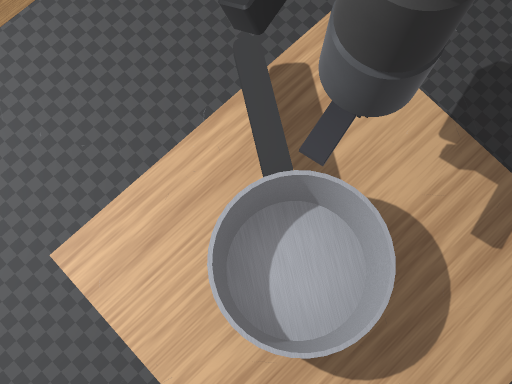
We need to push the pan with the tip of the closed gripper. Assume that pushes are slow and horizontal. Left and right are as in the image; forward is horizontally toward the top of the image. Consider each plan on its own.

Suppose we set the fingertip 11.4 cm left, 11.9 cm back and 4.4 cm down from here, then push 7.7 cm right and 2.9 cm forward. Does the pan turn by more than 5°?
No

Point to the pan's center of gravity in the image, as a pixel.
(295, 255)

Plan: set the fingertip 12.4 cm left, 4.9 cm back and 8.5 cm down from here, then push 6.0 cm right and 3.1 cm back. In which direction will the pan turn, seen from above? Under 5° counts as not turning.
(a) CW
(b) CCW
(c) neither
c

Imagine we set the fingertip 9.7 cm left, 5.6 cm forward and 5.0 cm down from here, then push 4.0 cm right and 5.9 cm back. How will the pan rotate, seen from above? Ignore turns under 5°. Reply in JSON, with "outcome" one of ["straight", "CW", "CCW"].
{"outcome": "CW"}
